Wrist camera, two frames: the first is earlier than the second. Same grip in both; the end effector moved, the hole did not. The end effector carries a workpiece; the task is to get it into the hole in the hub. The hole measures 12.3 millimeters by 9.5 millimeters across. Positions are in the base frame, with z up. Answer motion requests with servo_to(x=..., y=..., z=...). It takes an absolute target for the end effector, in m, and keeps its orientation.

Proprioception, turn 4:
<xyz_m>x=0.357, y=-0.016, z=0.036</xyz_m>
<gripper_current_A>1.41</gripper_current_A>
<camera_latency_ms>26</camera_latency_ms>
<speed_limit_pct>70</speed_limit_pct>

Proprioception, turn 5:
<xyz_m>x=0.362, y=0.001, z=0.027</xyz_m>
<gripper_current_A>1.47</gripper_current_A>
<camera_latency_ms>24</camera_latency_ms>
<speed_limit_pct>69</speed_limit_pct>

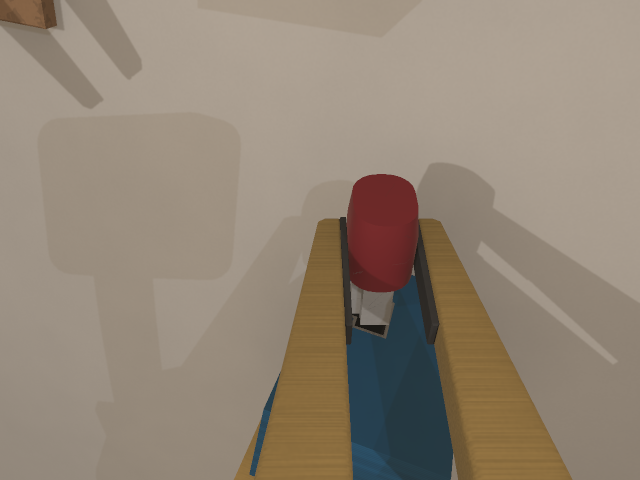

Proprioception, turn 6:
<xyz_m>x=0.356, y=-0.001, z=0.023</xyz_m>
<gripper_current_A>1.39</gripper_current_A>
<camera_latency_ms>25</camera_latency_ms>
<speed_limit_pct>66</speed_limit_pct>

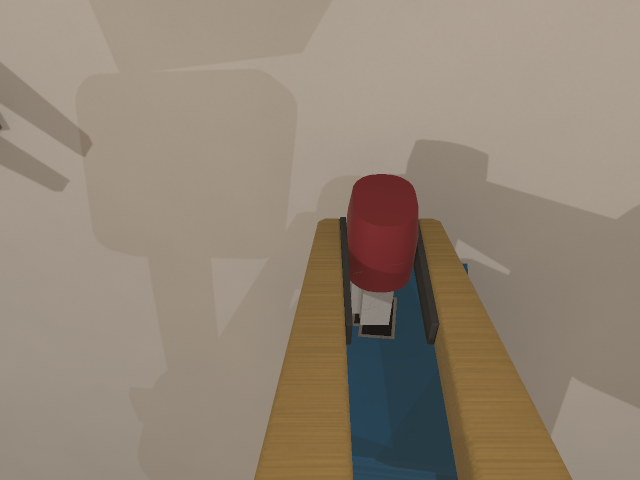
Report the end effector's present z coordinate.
0.023
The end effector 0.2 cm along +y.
servo_to(x=0.356, y=0.001, z=0.023)
